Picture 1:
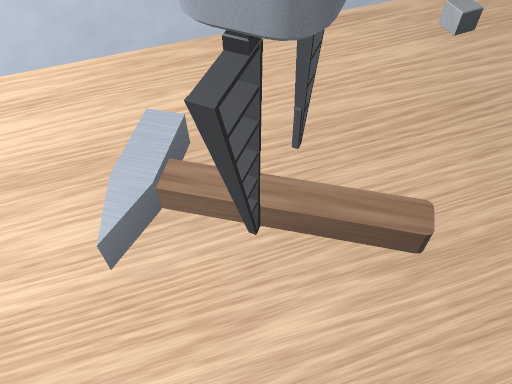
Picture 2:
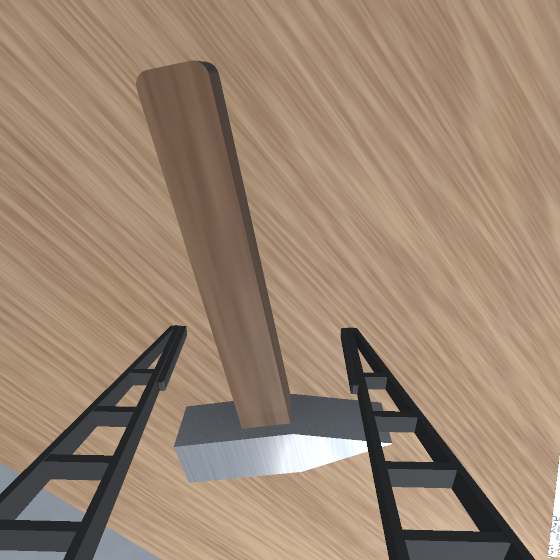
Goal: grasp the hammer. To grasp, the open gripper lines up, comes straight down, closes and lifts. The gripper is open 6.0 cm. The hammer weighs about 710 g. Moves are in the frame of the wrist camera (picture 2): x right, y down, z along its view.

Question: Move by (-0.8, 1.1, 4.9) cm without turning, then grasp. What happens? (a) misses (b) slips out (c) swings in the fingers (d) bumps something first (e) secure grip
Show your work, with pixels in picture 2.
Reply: Open fingertips: (193, 339) and (311, 341)
Their height above the table: 1.4 cm
Way in: clear.
The fingers overlap it by 0.9 cm from their tips.
Width at the pads: 2.7 cm
Once gripped, the pads press on it about 10° from head-on.
Weight: about 710 g
Center of mass: (262, 423), 5.7 cm horizontally from the middle of where it's gripped
That's more twist than the pads can resist.
Answer: c

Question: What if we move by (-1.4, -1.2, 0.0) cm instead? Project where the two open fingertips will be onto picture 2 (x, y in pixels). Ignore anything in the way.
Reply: (152, 300) and (305, 302)

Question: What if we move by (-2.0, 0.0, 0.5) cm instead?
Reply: (141, 328) and (289, 330)

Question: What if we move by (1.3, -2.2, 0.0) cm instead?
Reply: (219, 274) and (372, 275)

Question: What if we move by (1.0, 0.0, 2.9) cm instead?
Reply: (222, 322) and (352, 323)

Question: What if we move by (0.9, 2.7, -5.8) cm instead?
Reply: (169, 465) and (411, 470)

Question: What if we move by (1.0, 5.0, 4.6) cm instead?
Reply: (228, 417) and (346, 419)

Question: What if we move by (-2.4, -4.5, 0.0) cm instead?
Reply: (125, 215) and (278, 216)
